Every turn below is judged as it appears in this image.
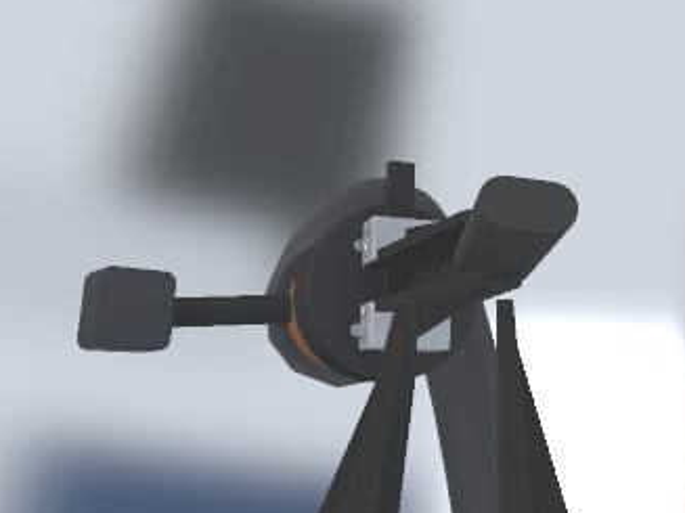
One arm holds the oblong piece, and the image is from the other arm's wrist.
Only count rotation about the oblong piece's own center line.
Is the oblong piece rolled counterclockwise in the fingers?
No

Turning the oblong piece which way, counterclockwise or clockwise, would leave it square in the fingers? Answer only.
Counterclockwise
